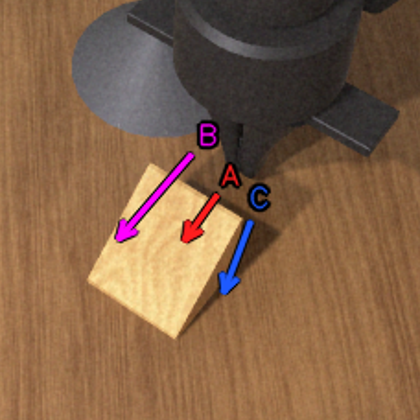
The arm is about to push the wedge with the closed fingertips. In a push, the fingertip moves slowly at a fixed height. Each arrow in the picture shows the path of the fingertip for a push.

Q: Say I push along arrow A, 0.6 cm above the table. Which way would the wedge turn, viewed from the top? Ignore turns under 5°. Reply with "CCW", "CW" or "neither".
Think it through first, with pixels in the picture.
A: The push goes from (216, 196) to (185, 239).
In the picture, it goes mostly down.
The center of mass is at (171, 247). Projected to the push's height, it's at (171, 255).
The push's line passes through the center of mass.
Pushing down, through the center of mass, slides it with almost no turn.
Answer: neither
